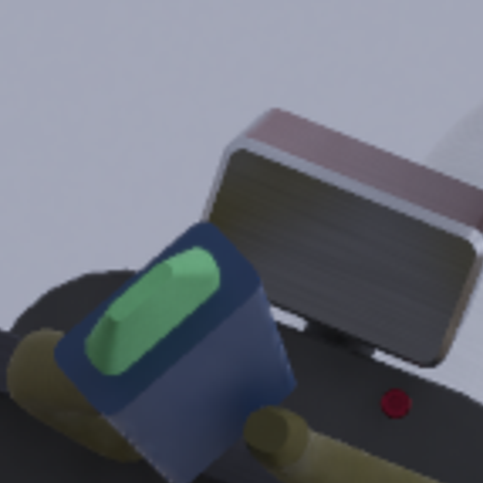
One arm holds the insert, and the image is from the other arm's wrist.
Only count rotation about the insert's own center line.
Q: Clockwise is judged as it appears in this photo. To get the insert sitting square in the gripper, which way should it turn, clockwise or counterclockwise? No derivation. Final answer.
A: counterclockwise
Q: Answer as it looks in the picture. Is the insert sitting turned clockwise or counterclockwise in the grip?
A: clockwise
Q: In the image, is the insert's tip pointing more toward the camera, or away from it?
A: toward
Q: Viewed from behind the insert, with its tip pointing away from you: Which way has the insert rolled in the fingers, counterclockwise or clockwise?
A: counterclockwise
